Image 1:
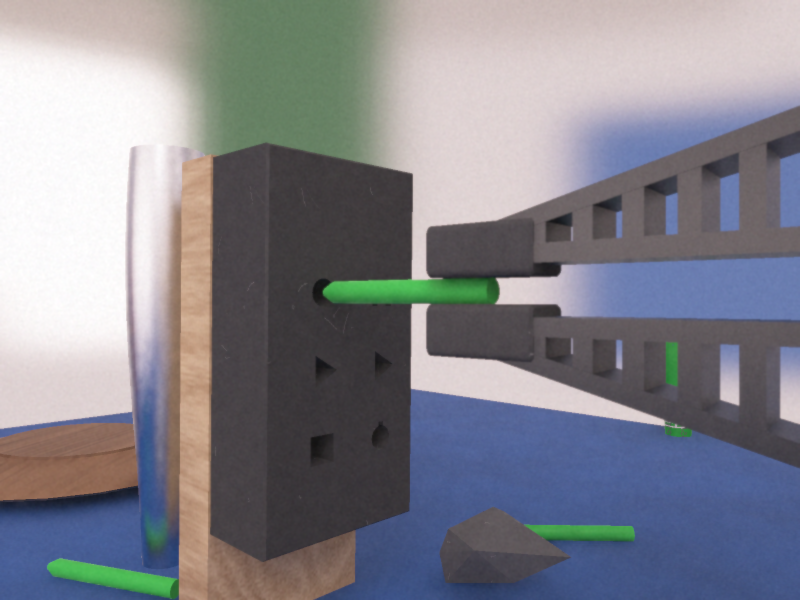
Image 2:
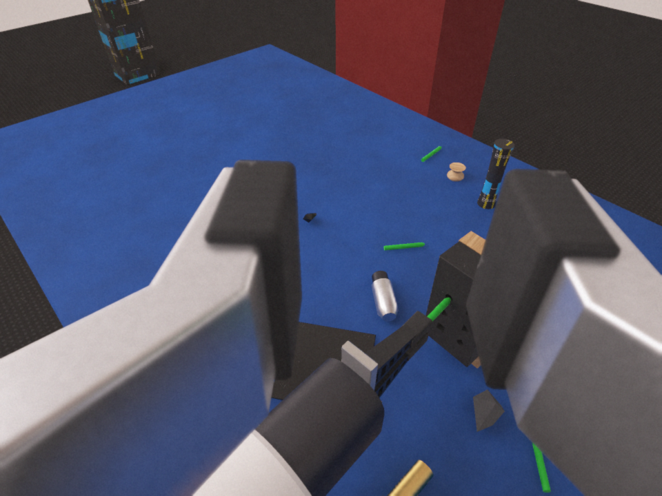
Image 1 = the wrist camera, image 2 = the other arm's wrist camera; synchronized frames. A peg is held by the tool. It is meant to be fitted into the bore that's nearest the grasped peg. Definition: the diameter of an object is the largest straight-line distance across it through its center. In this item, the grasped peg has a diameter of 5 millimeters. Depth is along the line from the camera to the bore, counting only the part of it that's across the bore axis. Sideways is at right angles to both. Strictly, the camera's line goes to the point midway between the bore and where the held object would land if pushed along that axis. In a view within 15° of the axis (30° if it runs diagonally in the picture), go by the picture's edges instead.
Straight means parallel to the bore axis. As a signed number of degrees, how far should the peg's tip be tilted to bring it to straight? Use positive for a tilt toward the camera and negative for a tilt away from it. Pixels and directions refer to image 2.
+3°

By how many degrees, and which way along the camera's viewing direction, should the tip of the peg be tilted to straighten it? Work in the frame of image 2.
3° toward the camera

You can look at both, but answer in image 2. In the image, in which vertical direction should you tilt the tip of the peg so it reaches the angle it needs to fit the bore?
Down
